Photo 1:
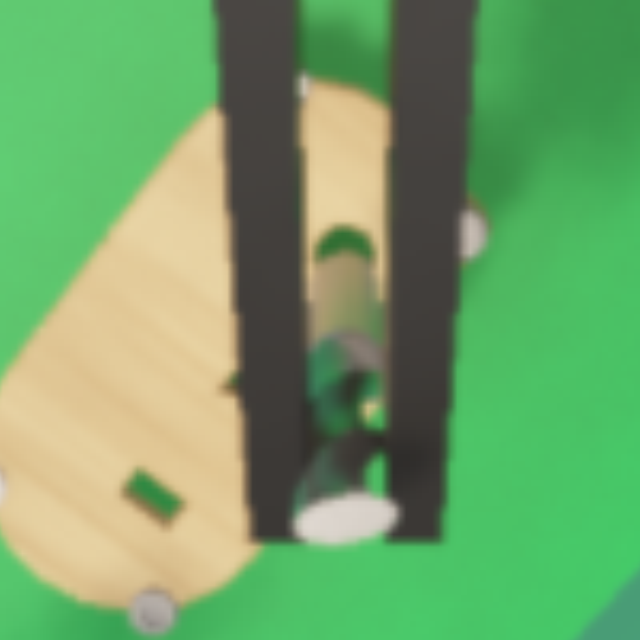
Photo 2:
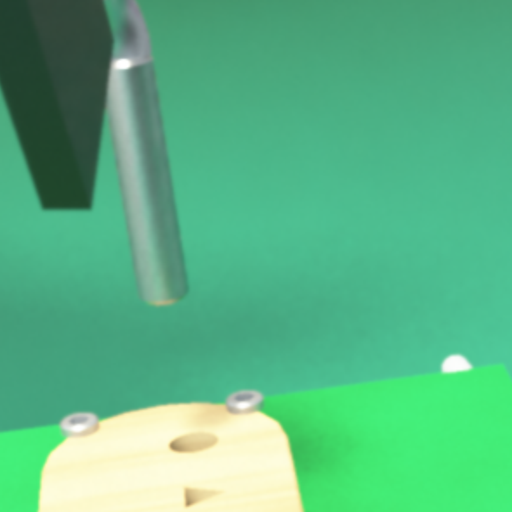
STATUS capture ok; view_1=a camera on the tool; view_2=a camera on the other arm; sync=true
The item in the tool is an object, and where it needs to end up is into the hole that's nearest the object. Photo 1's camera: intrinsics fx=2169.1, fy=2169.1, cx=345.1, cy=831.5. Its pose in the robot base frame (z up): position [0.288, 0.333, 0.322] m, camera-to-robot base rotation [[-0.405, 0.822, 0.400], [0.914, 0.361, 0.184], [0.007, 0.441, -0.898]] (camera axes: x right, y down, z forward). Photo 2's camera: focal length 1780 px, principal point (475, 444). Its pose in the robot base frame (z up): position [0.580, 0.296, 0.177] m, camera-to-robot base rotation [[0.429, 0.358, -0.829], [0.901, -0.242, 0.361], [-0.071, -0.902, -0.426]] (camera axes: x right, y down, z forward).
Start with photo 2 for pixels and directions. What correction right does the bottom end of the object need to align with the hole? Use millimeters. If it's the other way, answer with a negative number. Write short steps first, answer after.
Leading end at (164, 297), hole at (193, 442)
Gap along the axis ≈ 23.6 mm
Pushed straight in, it lands at (187, 440)
Its miss has a component of 6.3 px left
Scale that way ≈ 6.58 px/mm
Offset = 6.3 / 6.58 = 1.0 mm
Answer: 1.0
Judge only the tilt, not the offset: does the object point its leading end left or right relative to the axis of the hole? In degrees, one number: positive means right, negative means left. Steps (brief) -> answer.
Leading end at (164, 297)
30 mm back along its center line: (132, 99)
If it were straight, that would be at (133, 99)
The difference has a component of 1.6 px left
At about 7.18 px/mm, that's 1.6 / 7.18 = 0.2 mm
Its rear end leans asin(0.2 / 30) = 0° that way
Answer: 0
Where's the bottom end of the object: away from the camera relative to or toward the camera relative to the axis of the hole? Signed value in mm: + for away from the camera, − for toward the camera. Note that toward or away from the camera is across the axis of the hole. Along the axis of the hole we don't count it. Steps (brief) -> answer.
Leading end at (164, 297), hole at (193, 442)
Gap along the axis ≈ 23.6 mm
Pushed straight in, it lands at (187, 440)
Its miss has a component of 3.0 px away from the camera
Scale that way ≈ 2.65 px/mm
Offset = 3.0 / 2.65 = 1.1 mm
Answer: 1.1
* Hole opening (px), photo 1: (344, 257)
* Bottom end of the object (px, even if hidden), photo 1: (345, 287)
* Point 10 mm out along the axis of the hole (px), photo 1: (345, 275)
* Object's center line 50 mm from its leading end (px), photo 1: (345, 411)
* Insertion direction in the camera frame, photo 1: [-0.01, -0.44, 0.90]
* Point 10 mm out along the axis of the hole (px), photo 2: (184, 383)
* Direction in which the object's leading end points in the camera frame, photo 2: [0.08, 0.90, 0.43]
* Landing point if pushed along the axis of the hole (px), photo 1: (344, 244)
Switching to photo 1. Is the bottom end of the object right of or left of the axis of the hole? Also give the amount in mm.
Left, 0.1 mm
